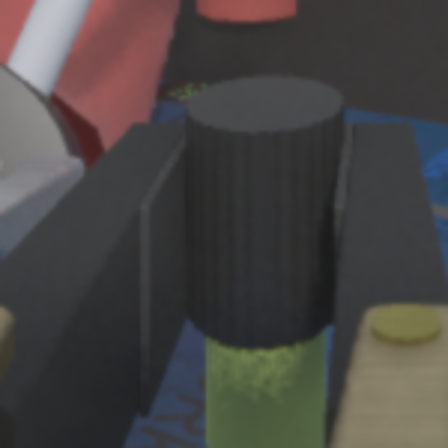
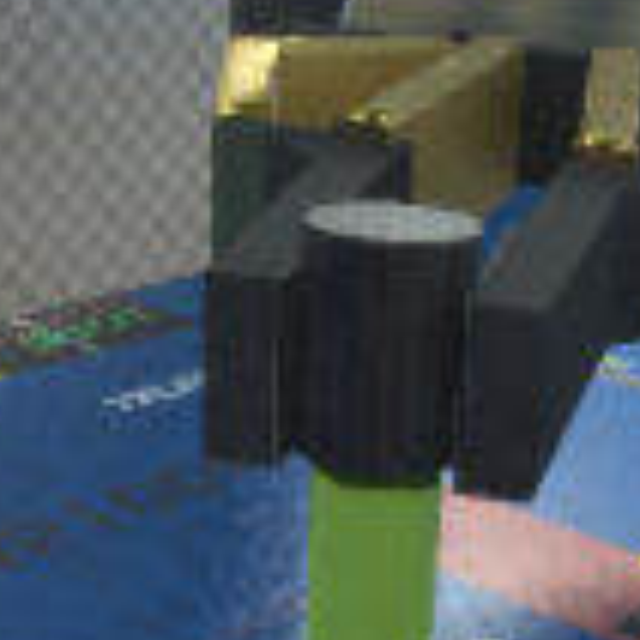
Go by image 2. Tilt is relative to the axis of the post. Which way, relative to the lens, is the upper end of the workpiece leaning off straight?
Away from the lens
